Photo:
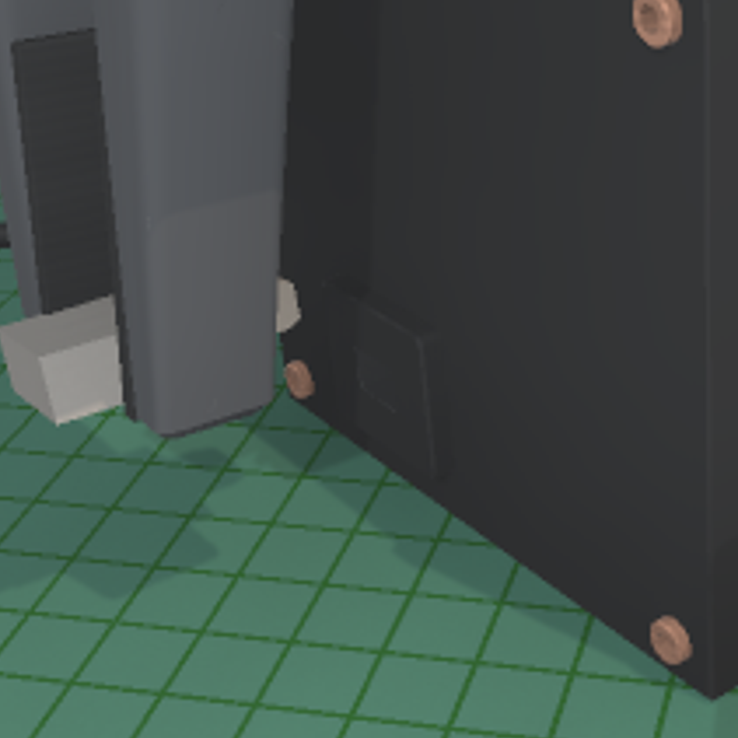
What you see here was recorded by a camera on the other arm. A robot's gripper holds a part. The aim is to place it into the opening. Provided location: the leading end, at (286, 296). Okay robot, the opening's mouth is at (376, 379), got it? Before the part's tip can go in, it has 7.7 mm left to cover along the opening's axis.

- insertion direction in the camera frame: [0.78, -0.36, 0.51]
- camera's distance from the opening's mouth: 21.1 cm

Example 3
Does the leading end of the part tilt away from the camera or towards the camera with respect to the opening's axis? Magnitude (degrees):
3.8° towards

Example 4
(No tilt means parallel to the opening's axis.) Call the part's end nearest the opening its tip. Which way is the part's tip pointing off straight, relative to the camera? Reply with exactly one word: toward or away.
toward
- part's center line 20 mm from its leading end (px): (126, 344)
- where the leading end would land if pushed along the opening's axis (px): (341, 275)
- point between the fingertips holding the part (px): (144, 366)

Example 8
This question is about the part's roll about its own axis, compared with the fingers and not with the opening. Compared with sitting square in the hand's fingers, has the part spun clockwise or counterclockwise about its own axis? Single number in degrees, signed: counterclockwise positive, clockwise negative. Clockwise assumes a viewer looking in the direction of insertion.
14.1

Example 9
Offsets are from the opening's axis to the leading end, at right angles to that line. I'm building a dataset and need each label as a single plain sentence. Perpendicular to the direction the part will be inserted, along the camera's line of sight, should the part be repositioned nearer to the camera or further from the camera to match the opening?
It should be repositioned further from the camera.

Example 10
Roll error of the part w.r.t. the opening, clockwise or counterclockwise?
counterclockwise

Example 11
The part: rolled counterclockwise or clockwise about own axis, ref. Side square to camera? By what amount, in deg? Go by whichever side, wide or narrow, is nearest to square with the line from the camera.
16.0° clockwise
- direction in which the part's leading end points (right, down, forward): [0.83, -0.30, 0.46]

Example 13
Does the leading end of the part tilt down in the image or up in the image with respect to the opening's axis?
down

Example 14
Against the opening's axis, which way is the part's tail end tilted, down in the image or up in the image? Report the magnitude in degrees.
3.6° up
